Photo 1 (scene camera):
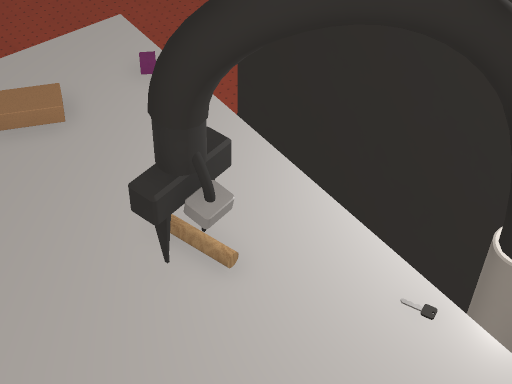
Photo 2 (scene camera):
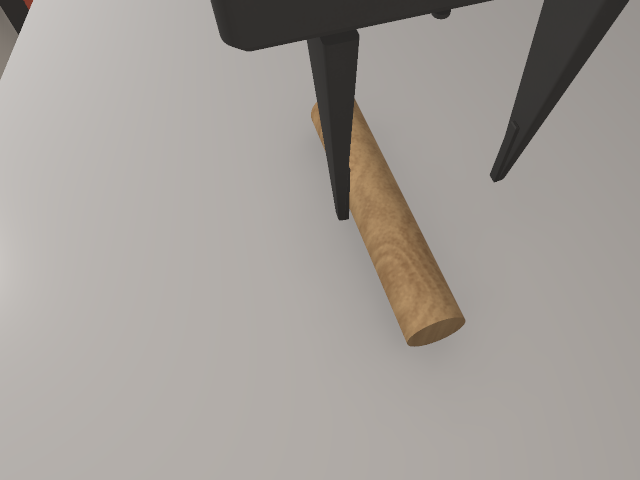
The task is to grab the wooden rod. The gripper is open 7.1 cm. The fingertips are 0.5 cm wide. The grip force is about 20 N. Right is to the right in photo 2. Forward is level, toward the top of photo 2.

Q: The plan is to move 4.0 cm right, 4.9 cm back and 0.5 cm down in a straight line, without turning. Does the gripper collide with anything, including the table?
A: Yes.
